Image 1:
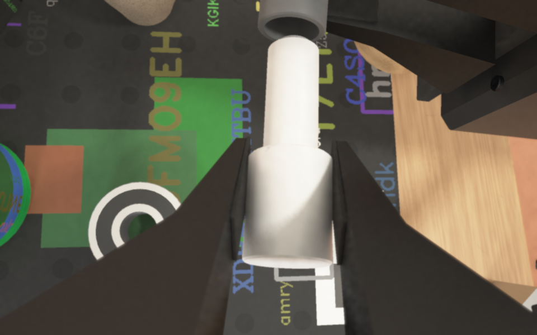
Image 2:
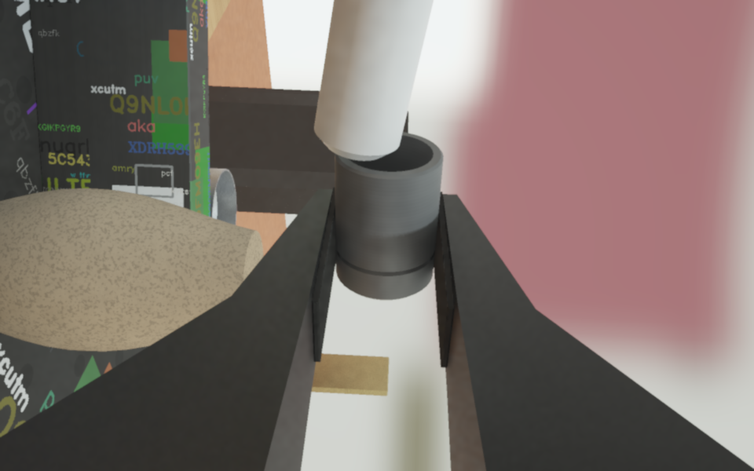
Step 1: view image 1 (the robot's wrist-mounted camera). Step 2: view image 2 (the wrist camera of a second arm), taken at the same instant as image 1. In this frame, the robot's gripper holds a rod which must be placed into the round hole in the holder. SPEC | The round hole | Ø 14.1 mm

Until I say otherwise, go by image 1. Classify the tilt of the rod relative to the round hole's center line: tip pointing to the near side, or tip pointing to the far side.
far side
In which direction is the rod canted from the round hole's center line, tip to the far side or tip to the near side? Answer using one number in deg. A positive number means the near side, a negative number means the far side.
-9
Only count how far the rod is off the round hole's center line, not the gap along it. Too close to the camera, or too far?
Too far.
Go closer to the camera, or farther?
Closer.
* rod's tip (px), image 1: (293, 45)
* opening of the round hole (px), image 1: (291, 30)
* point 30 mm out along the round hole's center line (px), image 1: (281, 145)
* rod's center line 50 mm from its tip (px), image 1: (287, 231)
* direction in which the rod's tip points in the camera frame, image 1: [0.04, -0.95, 0.32]
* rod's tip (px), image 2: (355, 145)
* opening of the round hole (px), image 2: (389, 151)
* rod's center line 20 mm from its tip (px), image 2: (380, 17)
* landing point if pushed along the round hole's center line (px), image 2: (355, 154)
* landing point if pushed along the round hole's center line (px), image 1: (294, 40)
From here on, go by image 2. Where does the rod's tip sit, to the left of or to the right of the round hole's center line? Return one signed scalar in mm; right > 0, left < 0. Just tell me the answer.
-5
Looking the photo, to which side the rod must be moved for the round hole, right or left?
Right
